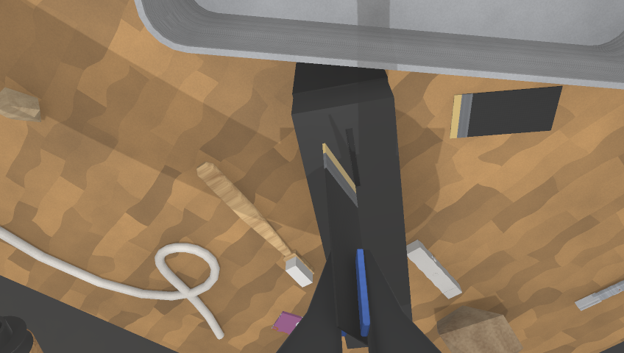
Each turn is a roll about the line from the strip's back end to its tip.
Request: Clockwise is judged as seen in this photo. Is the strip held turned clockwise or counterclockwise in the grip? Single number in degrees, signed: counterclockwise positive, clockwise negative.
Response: +25.7
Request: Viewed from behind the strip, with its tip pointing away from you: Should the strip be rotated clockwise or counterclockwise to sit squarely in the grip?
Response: Clockwise
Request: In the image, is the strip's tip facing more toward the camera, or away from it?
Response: Away
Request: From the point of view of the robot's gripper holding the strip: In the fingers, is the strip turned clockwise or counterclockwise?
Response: Counterclockwise
